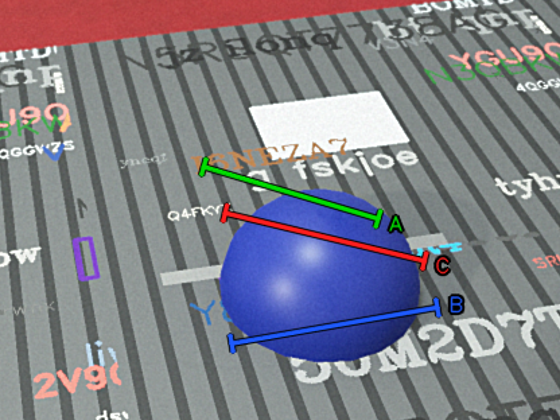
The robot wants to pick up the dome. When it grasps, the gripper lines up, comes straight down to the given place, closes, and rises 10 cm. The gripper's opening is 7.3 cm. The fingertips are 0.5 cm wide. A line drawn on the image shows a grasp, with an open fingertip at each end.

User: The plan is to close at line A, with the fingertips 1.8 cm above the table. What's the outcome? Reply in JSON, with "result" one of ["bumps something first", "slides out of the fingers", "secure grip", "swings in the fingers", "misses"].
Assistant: {"result": "bumps something first"}
